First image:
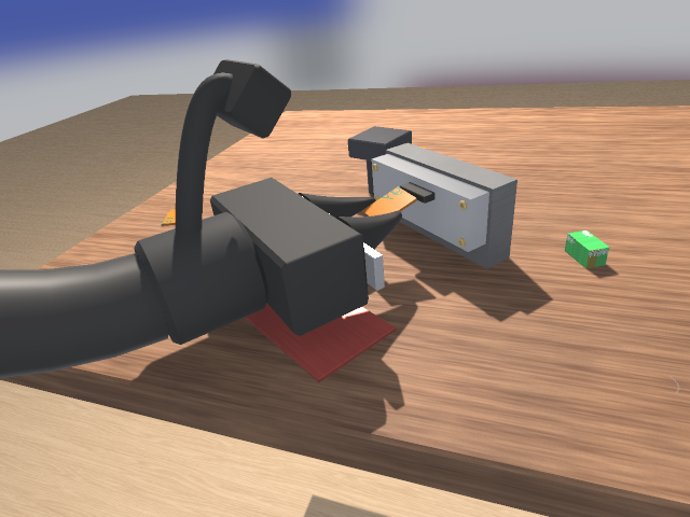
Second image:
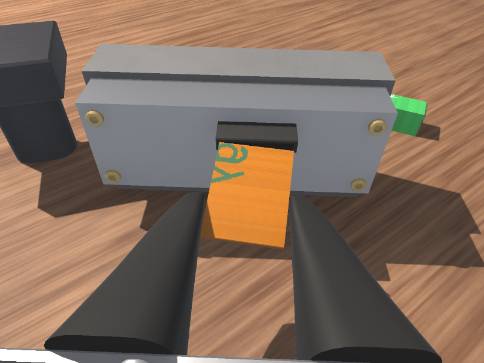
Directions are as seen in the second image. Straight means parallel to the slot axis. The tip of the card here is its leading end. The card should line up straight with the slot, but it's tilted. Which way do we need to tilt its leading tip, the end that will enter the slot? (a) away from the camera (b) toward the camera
a
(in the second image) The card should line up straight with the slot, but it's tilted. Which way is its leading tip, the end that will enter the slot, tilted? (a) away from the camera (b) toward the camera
b
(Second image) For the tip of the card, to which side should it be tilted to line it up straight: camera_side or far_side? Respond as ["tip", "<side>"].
["tip", "far_side"]
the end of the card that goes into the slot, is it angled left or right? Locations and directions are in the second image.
right
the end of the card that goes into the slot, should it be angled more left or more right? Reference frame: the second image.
left
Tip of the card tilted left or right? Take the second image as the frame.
Right
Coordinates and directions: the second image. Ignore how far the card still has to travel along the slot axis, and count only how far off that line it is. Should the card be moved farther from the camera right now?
Yes
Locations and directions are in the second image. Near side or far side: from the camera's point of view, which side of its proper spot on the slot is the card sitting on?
Near side
